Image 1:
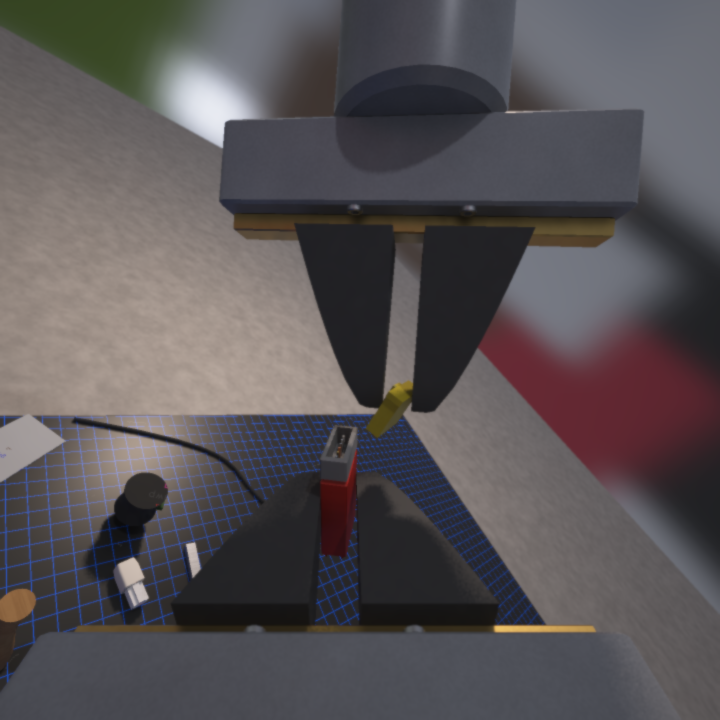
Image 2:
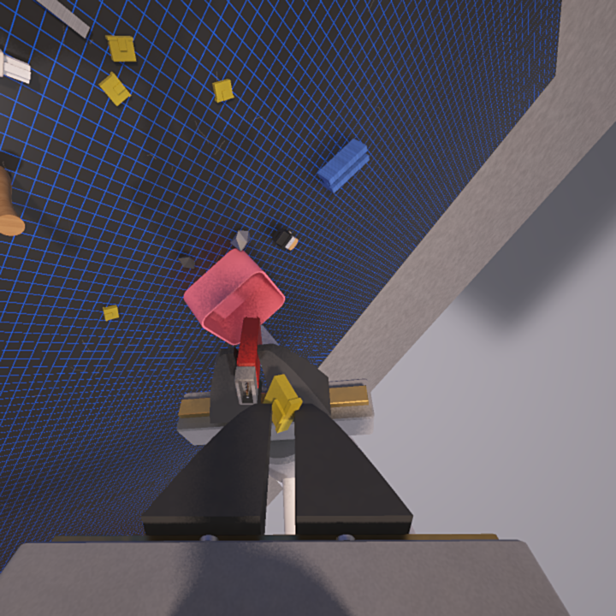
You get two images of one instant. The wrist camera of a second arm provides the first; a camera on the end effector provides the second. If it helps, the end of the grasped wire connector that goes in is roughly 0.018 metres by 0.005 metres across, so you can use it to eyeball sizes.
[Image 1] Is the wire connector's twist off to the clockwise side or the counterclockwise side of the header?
clockwise

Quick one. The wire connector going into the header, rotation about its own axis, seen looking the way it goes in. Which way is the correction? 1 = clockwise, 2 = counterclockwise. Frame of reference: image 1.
2

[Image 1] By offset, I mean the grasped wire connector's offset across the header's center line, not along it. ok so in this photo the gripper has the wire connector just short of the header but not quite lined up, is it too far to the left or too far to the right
too far to the right

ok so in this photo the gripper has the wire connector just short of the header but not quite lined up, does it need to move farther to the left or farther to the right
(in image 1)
farther to the left

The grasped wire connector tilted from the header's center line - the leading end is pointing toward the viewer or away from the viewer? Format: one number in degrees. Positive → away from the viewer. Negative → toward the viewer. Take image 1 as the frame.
3

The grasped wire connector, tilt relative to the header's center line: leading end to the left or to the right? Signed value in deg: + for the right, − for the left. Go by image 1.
-28

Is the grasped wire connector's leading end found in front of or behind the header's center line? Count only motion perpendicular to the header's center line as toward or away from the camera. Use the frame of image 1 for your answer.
behind

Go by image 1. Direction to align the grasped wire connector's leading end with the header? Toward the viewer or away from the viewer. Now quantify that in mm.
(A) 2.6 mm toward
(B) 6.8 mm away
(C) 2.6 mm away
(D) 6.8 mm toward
D

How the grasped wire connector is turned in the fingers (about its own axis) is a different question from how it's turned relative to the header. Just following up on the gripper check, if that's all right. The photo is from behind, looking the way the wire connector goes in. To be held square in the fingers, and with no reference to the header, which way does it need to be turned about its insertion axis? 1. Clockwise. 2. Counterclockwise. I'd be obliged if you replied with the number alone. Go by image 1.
2

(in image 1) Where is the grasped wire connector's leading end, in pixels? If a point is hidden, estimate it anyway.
(381, 426)

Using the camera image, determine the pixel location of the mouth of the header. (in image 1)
(340, 441)

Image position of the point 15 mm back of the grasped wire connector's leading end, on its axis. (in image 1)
(404, 392)

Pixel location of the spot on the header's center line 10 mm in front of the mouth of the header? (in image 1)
(340, 414)

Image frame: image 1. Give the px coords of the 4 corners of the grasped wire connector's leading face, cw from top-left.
(365, 428), (385, 414), (396, 423), (377, 438)

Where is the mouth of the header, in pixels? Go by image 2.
(246, 393)

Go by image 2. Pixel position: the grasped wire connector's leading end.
(273, 388)

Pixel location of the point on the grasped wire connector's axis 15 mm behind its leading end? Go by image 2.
(288, 416)

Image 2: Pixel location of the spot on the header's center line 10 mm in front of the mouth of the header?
(243, 413)

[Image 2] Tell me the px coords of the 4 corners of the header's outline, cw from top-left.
(238, 382), (250, 382), (253, 403), (242, 403)

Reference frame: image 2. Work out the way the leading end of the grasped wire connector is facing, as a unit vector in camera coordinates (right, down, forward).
[-0.47, -0.63, 0.62]

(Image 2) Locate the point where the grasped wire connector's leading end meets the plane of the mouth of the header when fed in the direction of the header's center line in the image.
(273, 383)

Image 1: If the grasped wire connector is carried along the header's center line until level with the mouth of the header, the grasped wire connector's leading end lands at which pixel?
(381, 432)

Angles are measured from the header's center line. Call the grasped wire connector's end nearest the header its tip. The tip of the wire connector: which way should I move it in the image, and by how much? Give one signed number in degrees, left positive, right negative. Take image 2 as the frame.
-28°

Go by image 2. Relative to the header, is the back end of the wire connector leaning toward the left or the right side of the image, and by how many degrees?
Toward the right side, 28 degrees
